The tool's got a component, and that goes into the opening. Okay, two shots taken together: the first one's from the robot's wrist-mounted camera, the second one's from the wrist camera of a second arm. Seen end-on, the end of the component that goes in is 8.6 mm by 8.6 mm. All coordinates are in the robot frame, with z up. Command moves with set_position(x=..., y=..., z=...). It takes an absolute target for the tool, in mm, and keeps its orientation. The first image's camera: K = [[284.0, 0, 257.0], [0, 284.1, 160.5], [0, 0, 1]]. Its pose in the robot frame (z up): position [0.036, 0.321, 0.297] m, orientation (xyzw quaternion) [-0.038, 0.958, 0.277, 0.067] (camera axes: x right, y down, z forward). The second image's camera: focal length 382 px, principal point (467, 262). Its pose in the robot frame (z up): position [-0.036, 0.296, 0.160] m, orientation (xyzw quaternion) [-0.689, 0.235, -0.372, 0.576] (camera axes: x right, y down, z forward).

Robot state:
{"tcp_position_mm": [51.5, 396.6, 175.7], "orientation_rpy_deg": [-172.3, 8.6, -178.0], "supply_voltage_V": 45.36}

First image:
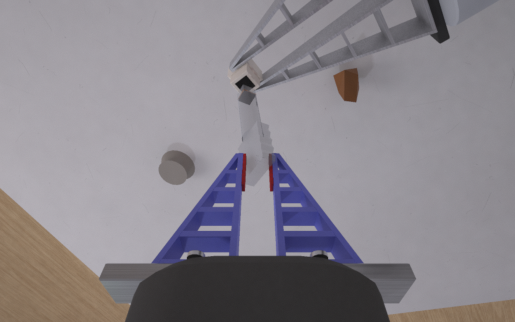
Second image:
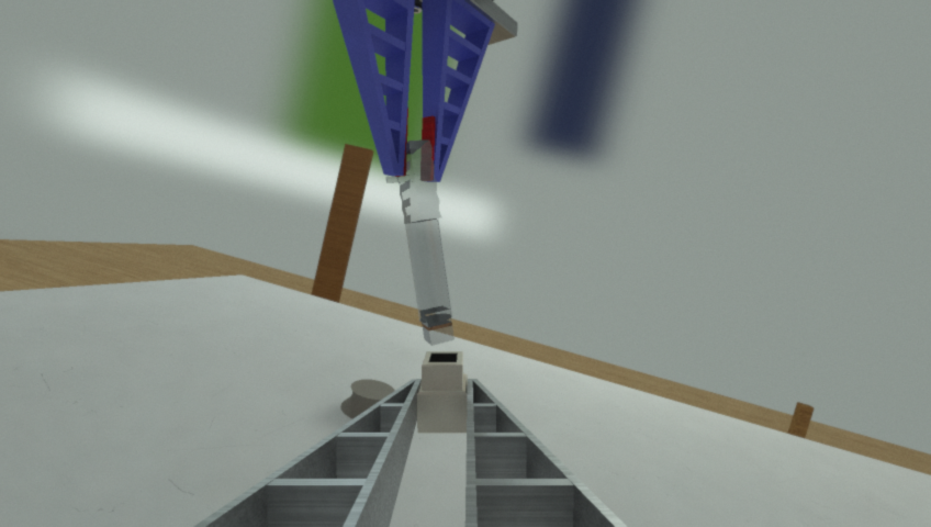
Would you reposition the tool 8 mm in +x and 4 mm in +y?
set_position(x=59.5, y=400.6, z=175.7)
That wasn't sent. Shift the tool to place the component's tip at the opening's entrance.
set_position(x=53.1, y=394.0, z=170.1)
